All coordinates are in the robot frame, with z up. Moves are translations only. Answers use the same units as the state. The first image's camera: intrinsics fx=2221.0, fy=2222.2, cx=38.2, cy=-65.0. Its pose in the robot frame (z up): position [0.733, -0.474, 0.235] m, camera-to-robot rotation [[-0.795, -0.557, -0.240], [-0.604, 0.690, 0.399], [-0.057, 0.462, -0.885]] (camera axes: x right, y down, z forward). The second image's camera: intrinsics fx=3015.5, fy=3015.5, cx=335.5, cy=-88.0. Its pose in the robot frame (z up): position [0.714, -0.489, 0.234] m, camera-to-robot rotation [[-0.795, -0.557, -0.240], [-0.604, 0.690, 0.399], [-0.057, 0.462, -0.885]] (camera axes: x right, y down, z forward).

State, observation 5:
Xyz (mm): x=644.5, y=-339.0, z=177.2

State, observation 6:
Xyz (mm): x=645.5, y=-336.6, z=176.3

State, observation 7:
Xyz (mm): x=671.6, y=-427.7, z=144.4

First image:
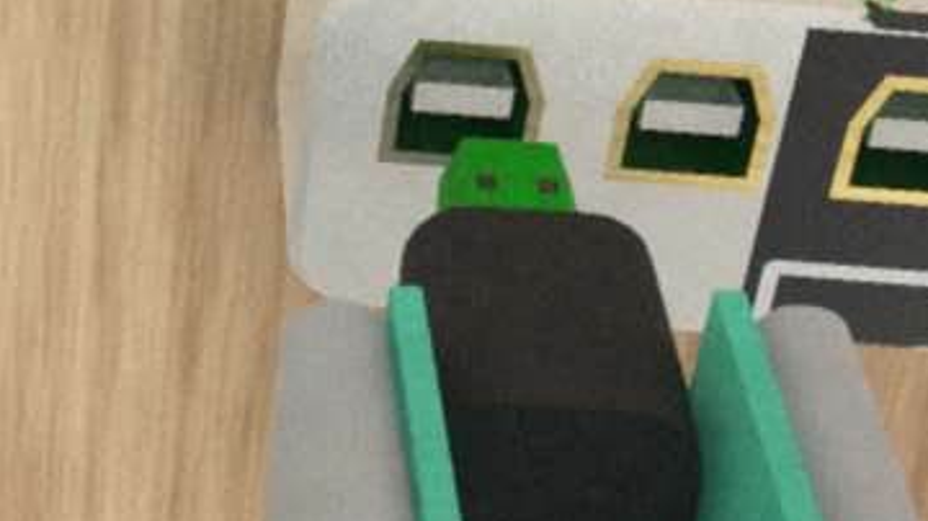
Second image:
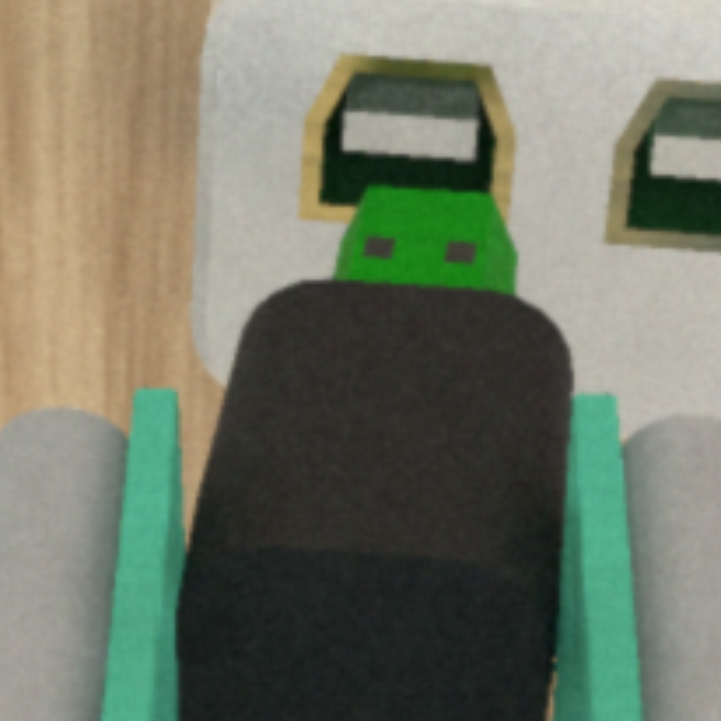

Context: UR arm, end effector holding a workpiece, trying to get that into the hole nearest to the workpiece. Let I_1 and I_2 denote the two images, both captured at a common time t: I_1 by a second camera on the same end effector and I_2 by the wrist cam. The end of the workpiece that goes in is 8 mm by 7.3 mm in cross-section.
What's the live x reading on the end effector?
671.6 mm

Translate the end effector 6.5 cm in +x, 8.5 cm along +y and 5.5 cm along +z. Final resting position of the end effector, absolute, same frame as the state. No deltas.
x=736.6, y=-342.7, z=199.4
